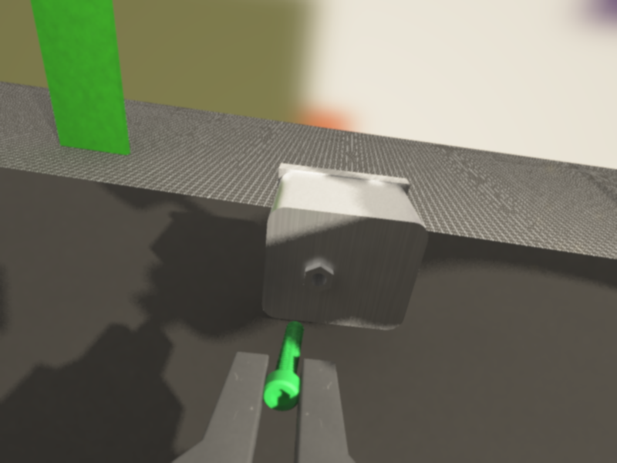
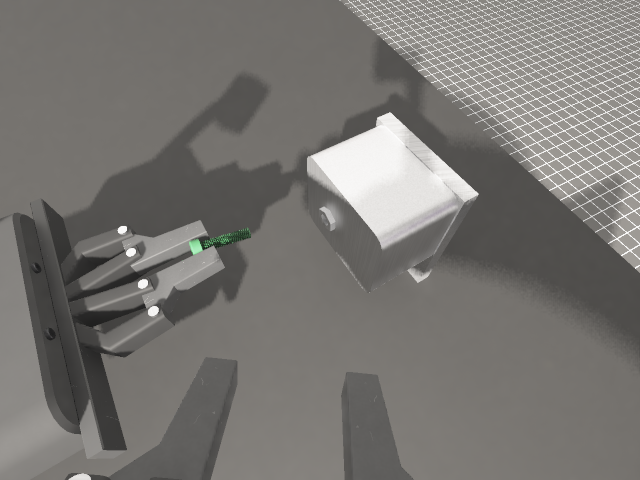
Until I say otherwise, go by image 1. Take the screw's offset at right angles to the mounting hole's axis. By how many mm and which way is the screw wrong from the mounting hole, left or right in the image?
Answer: 7.8 mm left

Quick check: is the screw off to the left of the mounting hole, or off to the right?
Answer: It's off to the left.

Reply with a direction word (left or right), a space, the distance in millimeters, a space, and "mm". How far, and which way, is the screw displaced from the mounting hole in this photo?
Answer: left 7.8 mm

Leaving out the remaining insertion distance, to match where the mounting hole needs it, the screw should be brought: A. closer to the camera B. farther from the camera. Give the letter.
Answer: B

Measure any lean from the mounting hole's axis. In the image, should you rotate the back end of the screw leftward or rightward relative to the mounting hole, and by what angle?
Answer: Rightward, 3°

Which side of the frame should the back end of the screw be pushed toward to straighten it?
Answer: Right

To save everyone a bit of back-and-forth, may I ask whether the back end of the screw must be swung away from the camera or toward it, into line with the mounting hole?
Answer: Away

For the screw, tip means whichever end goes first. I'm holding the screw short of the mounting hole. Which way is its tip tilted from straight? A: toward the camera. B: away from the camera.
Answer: B

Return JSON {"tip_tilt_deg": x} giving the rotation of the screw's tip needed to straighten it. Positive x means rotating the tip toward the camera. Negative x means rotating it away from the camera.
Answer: {"tip_tilt_deg": 10}
